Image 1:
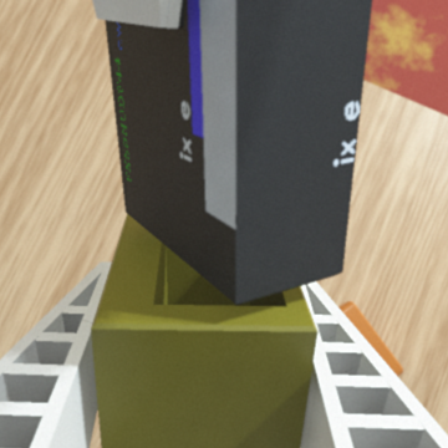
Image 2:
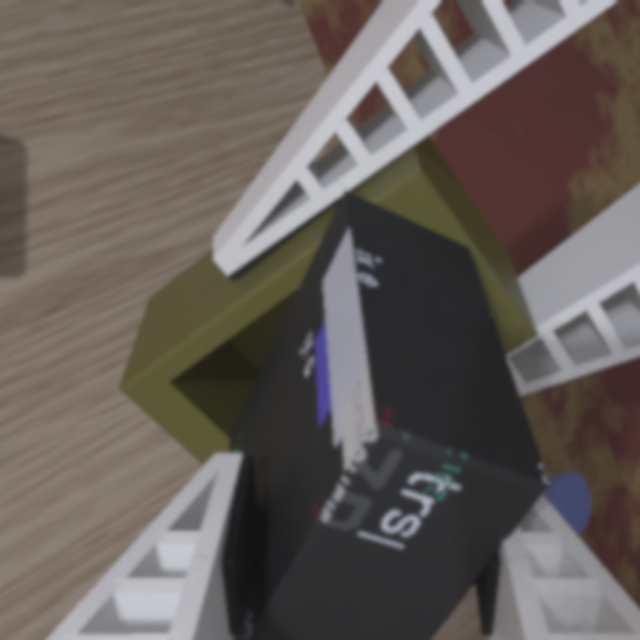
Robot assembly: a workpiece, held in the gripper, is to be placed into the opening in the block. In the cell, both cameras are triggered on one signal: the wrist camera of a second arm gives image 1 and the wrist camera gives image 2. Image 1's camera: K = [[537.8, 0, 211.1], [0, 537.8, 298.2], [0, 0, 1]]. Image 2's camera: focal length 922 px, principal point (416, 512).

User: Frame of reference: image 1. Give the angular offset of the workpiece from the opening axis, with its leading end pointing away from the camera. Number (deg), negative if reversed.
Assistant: 0

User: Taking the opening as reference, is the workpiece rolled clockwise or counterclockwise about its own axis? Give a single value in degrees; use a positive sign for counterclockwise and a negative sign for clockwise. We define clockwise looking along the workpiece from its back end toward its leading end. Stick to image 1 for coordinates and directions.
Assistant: 27

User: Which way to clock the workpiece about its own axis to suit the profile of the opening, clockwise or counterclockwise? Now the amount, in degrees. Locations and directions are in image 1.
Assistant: clockwise, 27°

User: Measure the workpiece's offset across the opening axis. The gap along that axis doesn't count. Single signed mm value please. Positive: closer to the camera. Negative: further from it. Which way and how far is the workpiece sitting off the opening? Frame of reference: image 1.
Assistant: 5.2

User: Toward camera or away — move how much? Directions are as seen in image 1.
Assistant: 5.2 mm away from the camera.

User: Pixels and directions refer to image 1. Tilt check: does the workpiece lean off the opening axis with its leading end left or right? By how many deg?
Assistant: right, 3°

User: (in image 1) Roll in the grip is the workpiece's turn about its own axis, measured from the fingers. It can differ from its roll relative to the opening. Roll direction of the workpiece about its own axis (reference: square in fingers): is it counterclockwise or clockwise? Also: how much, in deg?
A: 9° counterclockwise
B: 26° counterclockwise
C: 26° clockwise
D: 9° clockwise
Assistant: C

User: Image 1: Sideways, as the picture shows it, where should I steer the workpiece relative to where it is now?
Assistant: Further left

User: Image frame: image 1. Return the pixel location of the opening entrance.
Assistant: (215, 247)

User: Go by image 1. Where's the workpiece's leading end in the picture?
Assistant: (219, 242)

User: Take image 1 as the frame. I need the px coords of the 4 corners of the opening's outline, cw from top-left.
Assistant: (166, 206), (257, 208), (287, 306), (153, 304)

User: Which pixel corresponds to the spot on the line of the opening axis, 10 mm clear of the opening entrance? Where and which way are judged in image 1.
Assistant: (217, 203)

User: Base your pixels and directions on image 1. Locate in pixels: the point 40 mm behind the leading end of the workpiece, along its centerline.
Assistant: (216, 27)

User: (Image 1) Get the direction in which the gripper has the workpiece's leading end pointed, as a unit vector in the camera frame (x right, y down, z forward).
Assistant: [0.02, 0.87, 0.49]

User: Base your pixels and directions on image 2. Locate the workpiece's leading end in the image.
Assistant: (342, 341)

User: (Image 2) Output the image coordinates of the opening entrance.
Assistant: (321, 351)

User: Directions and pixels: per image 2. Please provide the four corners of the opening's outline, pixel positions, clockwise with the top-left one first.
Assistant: (169, 381), (398, 215), (476, 319), (256, 464)

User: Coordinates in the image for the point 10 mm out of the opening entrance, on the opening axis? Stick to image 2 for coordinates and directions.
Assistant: (320, 379)

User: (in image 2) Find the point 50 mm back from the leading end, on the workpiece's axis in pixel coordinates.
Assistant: (360, 535)

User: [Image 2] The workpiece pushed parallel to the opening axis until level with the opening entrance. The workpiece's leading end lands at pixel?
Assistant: (342, 332)

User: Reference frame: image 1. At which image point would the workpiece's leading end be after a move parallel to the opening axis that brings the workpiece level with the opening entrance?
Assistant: (219, 257)
